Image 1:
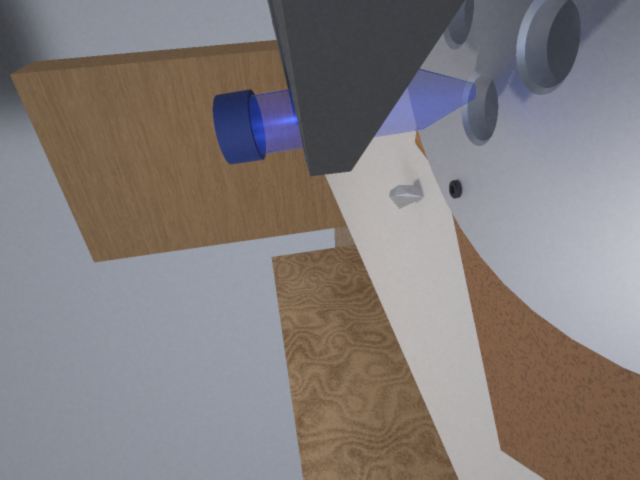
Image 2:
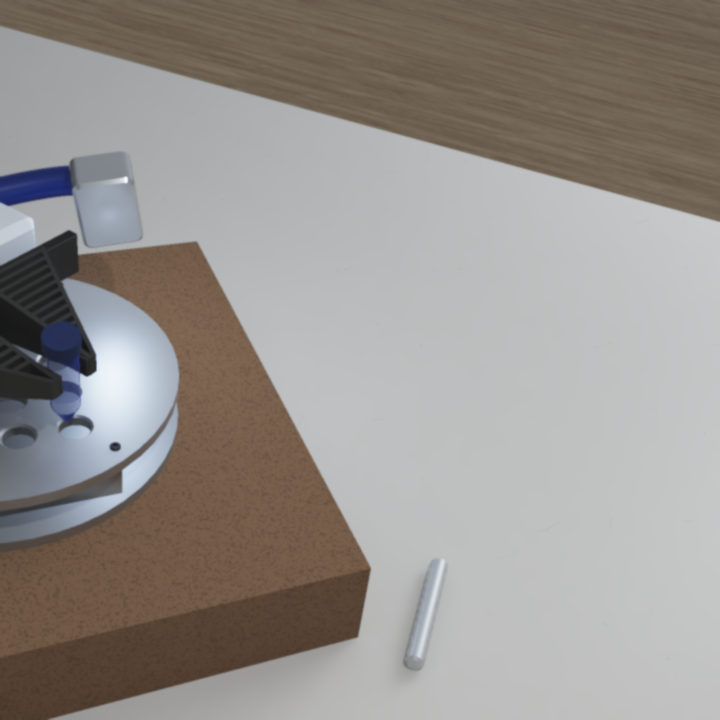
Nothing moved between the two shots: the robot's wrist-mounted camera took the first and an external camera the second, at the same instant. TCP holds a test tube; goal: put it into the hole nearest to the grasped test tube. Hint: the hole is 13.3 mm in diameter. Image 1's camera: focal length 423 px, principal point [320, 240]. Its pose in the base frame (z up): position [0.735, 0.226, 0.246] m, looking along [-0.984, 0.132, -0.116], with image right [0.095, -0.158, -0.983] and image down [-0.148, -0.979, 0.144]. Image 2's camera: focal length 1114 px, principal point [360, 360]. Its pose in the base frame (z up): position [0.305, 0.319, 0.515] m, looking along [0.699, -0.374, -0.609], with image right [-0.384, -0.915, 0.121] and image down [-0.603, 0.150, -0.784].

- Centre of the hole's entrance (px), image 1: [478, 109]
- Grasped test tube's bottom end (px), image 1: [473, 90]
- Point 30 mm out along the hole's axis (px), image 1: [338, 125]
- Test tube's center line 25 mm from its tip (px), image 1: [351, 110]
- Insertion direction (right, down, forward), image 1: [0.98, -0.14, 0.12]
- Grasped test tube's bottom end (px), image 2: [66, 418]
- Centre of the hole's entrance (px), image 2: [74, 426]
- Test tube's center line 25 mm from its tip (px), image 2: [64, 381]
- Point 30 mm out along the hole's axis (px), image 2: [72, 370]
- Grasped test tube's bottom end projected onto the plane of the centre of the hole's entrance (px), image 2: [66, 422]
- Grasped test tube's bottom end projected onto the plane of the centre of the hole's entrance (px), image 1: [483, 89]
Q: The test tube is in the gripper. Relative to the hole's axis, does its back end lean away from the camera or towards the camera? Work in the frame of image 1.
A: Away
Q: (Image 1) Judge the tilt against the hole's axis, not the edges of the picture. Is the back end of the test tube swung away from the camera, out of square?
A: Yes
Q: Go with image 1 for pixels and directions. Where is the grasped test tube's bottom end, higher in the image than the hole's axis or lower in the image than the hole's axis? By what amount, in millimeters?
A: 3.7 mm higher
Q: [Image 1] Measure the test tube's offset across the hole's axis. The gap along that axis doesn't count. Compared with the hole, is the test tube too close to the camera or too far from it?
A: Too close
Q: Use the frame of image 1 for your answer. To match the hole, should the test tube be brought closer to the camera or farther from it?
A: Farther
